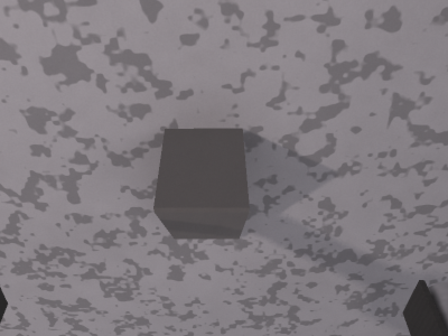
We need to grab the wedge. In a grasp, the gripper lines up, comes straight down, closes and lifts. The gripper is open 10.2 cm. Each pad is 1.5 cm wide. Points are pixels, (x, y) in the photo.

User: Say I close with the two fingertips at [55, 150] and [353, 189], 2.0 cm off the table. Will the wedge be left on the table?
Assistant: No.
